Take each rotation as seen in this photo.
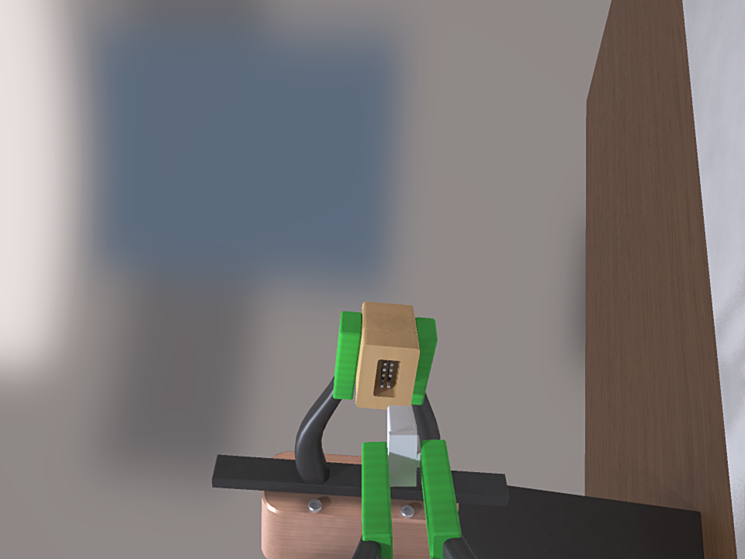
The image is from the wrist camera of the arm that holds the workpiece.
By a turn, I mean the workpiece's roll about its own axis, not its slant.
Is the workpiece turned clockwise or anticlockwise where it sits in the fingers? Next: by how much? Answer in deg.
2° clockwise
